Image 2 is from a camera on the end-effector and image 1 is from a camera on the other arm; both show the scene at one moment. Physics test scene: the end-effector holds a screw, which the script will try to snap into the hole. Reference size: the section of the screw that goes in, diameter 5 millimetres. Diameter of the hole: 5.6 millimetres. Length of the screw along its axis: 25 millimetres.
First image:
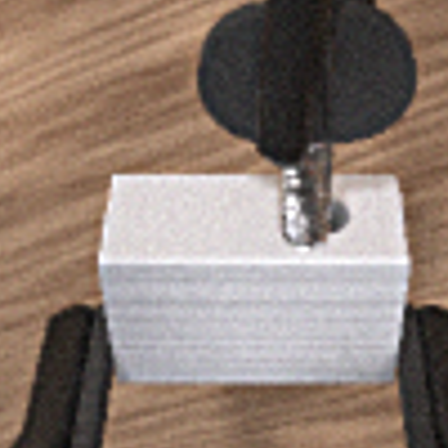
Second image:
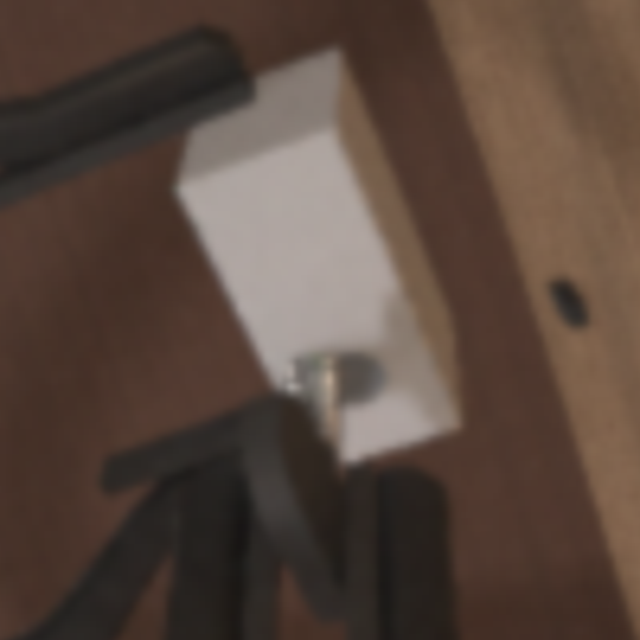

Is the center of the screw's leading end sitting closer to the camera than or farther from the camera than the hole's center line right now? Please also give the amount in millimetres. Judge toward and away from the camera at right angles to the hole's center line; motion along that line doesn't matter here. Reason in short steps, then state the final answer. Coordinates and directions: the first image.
The first image: tip at [305, 233], hole at [323, 215]
The second image: tip at [314, 374], hole at [354, 379]
Let g be the gap along the axis, d the offset away from the first image's camera, and s the offset to the right in the first image
s ≈ -1.7 mm
In the first image it looks -1.9 mm out along the axis: 0.75 g + 0.66 d + 0.01 s = -1.9
In the second image it looks -3.4 mm across the axis (right is positive): 0.95 d + 0.3 s = -3.4
Solving: g = 0.2 mm, d = -3.0 mm
=> Closer, 3.0 mm
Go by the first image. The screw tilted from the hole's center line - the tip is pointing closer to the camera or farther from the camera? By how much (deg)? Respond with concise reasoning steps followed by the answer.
If it were straight, the screw would be seen about 48° from end-on
It's seen about 48° from end-on
Its rear end leans 48 - 48 = 0°
=> 0 deg
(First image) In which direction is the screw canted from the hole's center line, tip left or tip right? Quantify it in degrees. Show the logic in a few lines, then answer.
Tip at [305, 233]
10 mm back along its center line: [306, 152]
If it were straight, that would be at [308, 153]
The difference has a component of 2.1 px left
At about 10.9 px/mm, that's 2.1 / 10.9 = 0.2 mm
Its rear end leans asin(0.2 / 10) = 1° that way, so its tip points right
=> Right, 1 deg
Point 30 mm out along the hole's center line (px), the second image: [352, 621]
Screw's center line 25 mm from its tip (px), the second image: [307, 561]
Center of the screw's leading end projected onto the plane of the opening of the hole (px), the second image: [314, 372]
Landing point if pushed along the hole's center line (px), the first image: [305, 235]
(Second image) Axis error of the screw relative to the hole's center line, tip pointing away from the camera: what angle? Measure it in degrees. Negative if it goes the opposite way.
1
